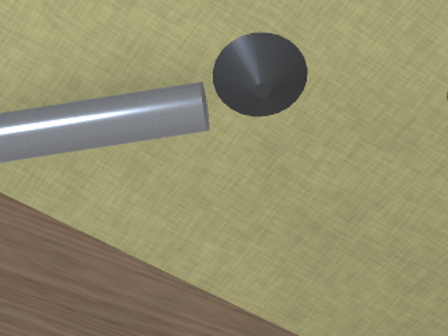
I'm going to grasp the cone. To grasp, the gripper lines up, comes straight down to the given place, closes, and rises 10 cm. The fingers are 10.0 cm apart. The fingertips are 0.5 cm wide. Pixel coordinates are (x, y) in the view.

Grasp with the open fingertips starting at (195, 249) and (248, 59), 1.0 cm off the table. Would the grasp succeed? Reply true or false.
false
